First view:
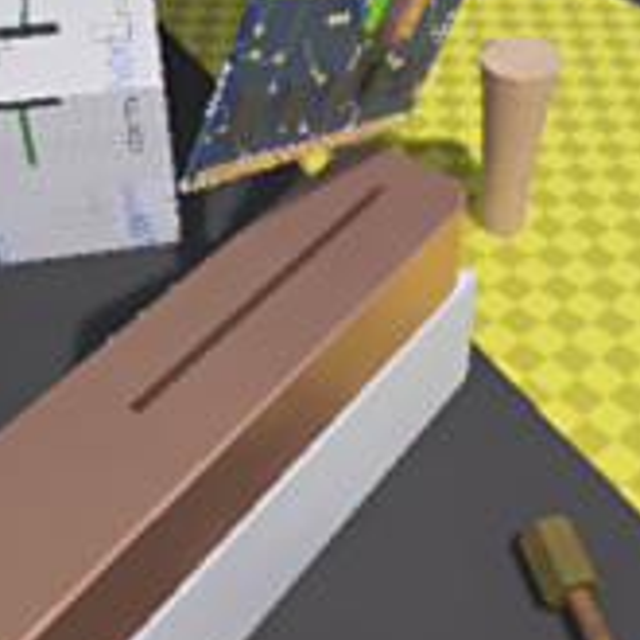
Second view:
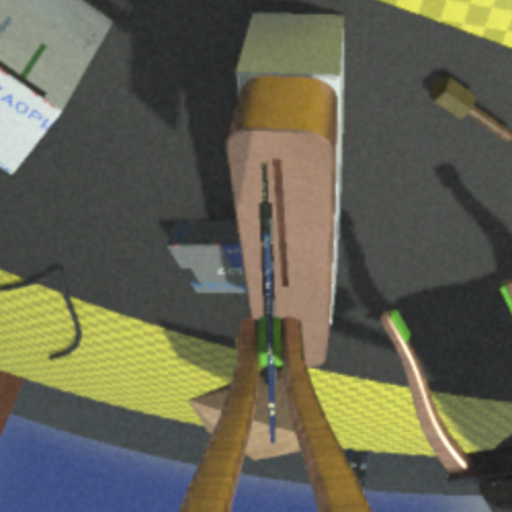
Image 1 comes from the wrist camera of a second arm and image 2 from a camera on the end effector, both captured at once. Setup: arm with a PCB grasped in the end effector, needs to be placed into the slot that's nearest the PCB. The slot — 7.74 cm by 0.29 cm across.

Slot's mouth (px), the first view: [272, 285]
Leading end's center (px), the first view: [308, 152]
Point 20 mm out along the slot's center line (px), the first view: [268, 209]
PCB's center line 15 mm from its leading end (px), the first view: [337, 85]
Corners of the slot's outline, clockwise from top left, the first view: [129, 404], [376, 184], [387, 189], [141, 412]
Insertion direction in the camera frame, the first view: [0.00, 0.80, 0.60]
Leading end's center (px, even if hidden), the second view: [267, 268]
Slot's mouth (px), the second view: [281, 231]
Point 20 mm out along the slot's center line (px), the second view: [273, 277]
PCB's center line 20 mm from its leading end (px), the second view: [269, 306]
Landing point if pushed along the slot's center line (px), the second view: [278, 208]
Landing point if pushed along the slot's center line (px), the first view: [310, 248]
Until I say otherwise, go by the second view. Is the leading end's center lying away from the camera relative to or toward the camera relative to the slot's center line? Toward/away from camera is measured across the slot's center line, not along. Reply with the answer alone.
Toward
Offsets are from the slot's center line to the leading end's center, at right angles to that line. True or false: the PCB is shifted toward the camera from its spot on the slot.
True
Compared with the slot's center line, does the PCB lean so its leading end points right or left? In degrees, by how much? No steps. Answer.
7° left
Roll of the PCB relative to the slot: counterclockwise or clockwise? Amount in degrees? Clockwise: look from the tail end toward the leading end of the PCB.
0°
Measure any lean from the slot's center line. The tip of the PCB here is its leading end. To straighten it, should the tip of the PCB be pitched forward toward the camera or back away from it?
The tip should be pitched forward toward the camera.
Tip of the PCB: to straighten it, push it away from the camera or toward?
Toward
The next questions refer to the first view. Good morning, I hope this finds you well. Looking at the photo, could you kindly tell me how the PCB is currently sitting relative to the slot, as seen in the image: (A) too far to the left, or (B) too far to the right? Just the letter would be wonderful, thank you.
B
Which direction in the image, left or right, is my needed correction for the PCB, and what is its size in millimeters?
Left, 8.1 mm
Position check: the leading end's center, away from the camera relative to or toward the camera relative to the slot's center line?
Away
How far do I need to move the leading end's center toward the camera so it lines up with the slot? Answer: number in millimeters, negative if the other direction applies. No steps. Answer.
10.4
